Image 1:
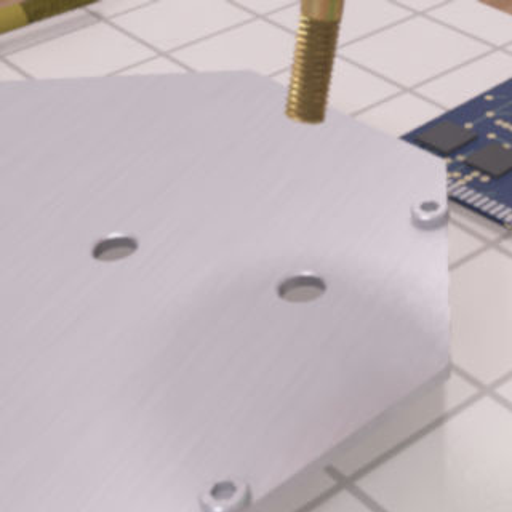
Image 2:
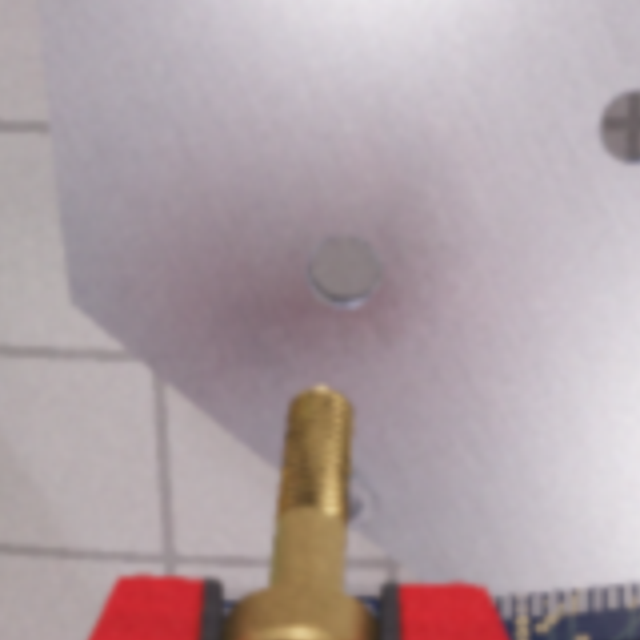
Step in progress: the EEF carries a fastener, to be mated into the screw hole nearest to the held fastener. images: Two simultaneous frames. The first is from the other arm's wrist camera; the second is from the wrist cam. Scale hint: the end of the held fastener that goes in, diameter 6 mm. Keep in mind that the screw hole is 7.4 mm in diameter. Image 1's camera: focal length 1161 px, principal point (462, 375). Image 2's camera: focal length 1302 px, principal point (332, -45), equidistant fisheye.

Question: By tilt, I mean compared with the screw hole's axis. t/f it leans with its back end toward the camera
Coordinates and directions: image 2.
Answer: false

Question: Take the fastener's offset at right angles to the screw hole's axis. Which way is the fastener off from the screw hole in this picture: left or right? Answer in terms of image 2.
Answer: left

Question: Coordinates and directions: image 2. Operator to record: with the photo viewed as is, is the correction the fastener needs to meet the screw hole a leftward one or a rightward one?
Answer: Rightward

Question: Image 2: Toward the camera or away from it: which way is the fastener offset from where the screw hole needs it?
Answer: Away

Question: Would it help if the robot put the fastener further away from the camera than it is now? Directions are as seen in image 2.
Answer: No

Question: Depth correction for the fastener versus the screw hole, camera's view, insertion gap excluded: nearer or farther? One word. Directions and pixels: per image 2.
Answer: nearer
